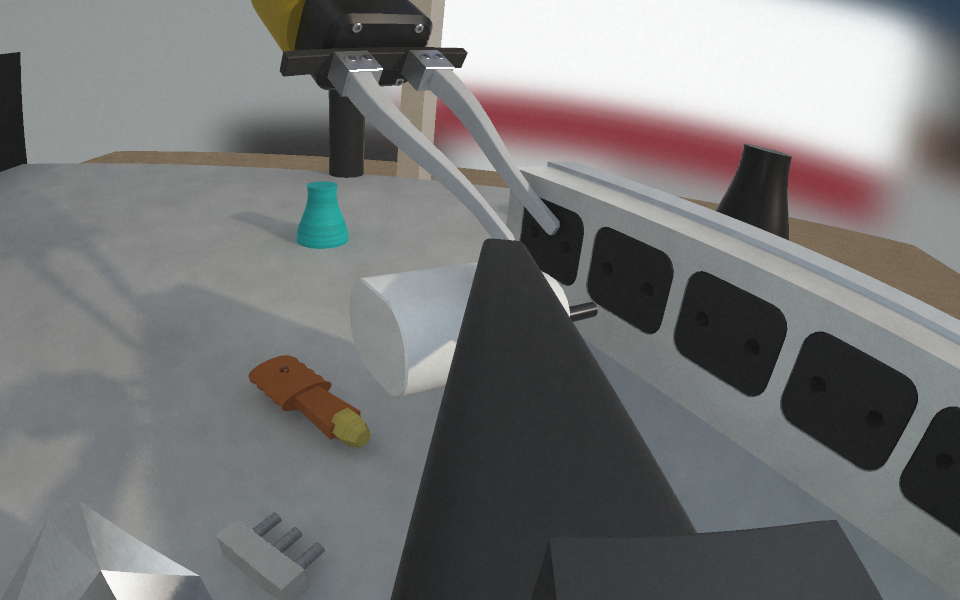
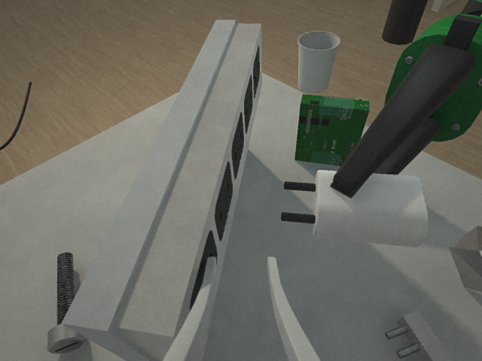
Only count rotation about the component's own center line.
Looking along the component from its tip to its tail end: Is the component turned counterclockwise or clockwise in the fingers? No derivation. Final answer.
Clockwise
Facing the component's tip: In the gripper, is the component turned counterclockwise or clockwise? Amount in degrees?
4° clockwise
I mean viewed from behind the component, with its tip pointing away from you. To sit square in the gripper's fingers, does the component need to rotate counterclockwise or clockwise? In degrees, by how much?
4° clockwise
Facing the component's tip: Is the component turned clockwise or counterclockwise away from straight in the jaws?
Clockwise
